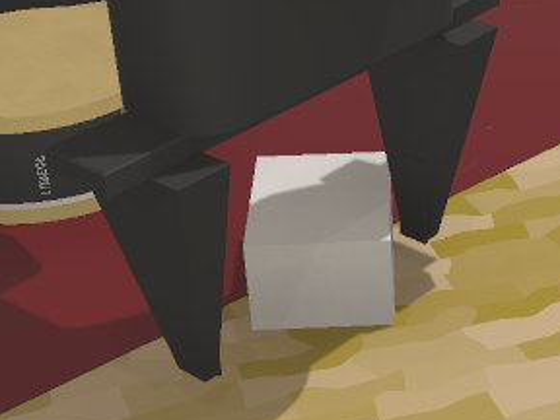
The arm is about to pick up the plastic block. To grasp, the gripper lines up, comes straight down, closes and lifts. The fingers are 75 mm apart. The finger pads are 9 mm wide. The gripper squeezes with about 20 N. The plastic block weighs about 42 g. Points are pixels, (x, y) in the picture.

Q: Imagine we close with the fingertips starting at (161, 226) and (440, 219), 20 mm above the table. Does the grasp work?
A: Yes
